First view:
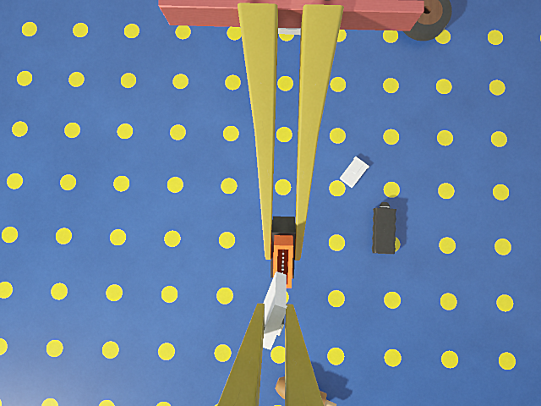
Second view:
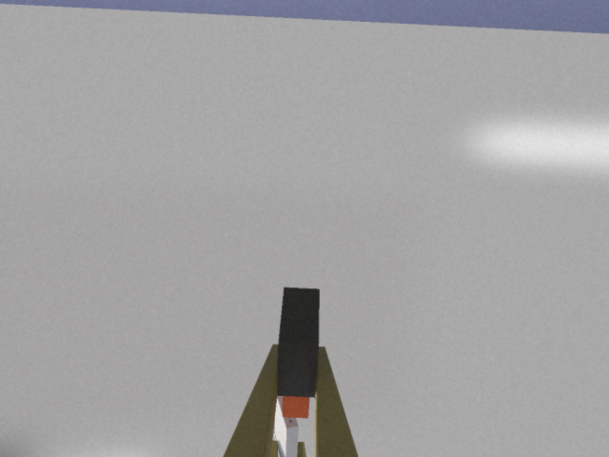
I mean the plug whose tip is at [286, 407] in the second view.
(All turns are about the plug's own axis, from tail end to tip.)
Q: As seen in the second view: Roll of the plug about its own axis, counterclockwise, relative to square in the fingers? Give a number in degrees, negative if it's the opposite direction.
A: 18
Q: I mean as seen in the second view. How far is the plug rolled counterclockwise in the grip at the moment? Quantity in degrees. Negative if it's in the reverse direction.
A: 18
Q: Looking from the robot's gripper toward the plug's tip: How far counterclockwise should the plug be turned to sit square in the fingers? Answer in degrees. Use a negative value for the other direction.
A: 18
